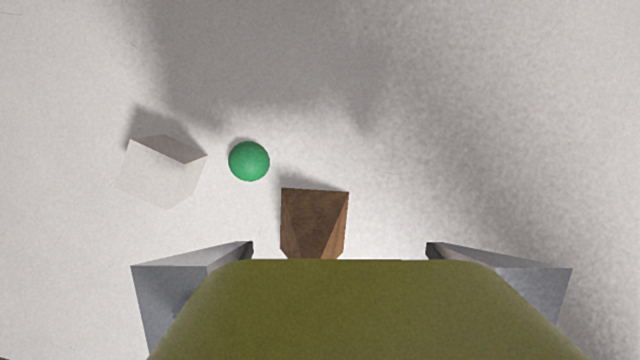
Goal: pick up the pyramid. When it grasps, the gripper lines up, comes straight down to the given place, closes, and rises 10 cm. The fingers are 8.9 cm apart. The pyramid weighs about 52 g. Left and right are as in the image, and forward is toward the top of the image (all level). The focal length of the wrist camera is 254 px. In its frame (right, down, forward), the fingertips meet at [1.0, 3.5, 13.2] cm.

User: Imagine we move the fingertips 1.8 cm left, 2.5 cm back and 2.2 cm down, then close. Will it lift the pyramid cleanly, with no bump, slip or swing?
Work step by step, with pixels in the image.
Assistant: Open fingertips: [237, 263] and [378, 264]
Their height above the table: 5.9 cm
Way in: clear.
The fingers overlap it by 0.8 cm from their tips.
Width at the pads: 1.5 cm
Once gripped, the pads press on it about 20° from head-on.
Weight: about 52 g
Center of mass: [312, 232], 0.3 cm horizontally from the middle of where it's gripped
The pads can hold that.
Answer: Yes.
